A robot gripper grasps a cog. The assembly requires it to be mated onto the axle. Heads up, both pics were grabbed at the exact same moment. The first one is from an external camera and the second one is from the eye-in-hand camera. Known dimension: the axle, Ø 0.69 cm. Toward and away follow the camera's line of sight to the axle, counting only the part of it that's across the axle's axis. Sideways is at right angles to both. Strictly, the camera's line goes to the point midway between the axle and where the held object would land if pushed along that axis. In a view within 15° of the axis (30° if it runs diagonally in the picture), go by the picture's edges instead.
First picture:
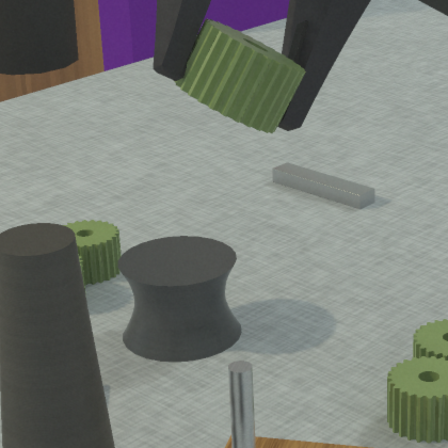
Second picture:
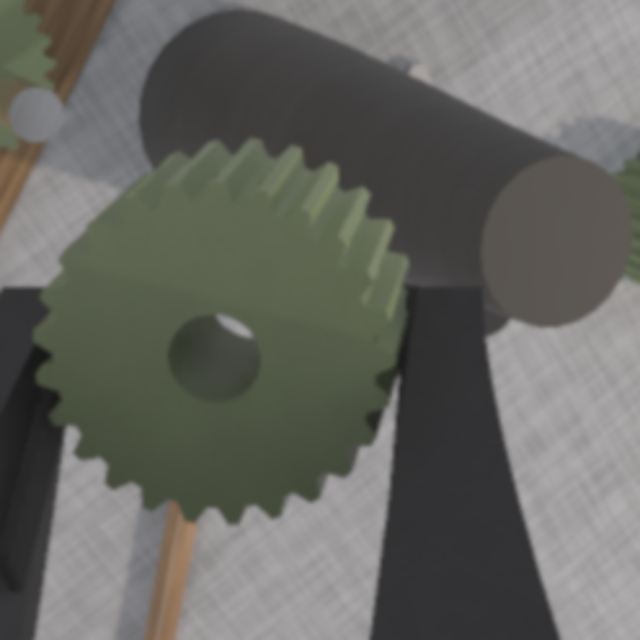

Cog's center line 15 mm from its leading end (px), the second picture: (221, 347)
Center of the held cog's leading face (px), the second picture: (251, 297)
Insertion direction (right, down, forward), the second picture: [-0.51, -0.24, 0.83]
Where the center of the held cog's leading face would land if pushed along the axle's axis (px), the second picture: (34, 160)
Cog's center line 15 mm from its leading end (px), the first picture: (250, 56)

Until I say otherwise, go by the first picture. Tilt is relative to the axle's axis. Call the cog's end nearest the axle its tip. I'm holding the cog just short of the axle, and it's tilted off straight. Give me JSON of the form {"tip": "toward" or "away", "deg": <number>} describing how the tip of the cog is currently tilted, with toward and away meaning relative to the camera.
{"tip": "toward", "deg": 9}

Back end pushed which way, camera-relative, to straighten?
Toward the camera.

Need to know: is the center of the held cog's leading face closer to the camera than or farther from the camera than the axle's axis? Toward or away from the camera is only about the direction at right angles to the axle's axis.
Farther

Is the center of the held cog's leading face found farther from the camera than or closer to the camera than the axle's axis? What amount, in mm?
Farther, 6 mm

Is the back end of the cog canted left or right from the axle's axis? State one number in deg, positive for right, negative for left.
29

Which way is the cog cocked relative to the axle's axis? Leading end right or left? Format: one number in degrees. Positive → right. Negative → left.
-29
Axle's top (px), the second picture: (36, 115)
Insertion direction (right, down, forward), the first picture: [0.00, 0.91, 0.42]
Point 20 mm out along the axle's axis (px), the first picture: (237, 303)
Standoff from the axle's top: 75 mm
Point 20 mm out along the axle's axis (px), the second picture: (81, 139)
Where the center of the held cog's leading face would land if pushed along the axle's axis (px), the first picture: (237, 356)
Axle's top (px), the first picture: (240, 366)
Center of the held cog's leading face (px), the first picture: (224, 106)
